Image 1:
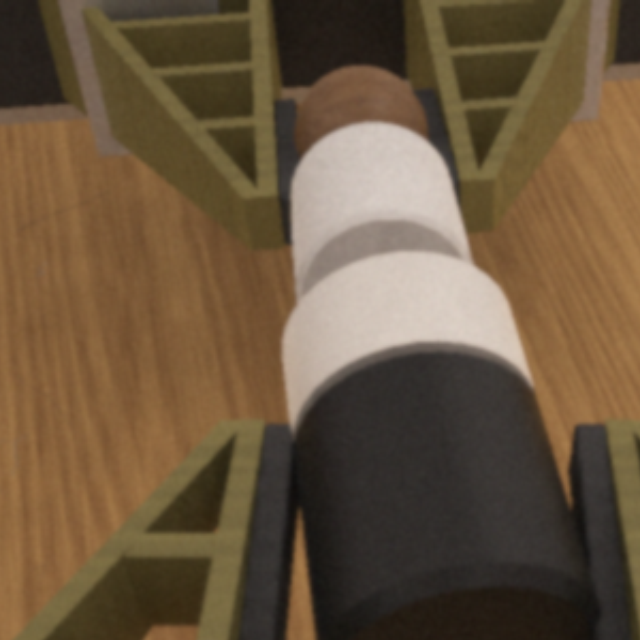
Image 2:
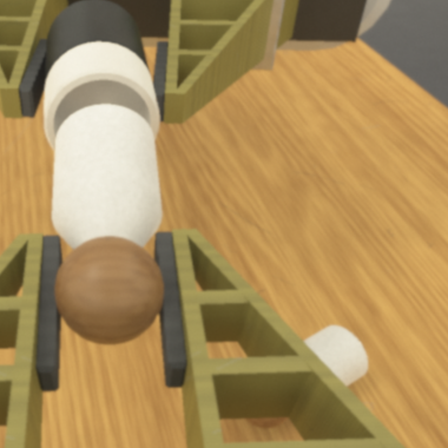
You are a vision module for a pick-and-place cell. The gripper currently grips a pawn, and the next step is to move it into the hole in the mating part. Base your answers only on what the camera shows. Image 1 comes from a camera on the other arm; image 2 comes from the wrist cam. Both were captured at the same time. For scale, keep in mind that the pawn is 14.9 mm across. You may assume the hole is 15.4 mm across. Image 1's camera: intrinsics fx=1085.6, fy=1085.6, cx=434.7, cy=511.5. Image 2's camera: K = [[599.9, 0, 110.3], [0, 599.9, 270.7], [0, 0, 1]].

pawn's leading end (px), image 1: (387, 294)
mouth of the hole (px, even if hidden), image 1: (398, 341)
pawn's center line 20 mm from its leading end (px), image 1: (367, 175)
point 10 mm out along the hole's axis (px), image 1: (381, 259)
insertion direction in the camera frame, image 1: [0.16, 0.79, -0.60]
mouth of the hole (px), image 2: (102, 125)
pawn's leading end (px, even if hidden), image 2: (104, 143)
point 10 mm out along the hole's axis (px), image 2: (105, 161)
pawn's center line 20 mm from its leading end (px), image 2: (107, 243)
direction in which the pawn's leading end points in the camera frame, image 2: [-0.03, -0.78, 0.62]
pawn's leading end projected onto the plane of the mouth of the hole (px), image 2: (102, 124)
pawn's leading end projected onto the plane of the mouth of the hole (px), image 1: (396, 340)
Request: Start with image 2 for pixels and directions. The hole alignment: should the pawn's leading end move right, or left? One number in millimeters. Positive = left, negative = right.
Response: +0.1
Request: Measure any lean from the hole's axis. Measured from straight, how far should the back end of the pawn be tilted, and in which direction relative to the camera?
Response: 7°, toward the camera
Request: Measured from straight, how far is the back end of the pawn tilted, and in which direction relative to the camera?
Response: 7°, away from the camera
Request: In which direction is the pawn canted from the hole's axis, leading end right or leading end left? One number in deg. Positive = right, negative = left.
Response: +3
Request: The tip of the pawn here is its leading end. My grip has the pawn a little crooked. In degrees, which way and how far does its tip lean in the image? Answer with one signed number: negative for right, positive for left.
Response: -3°
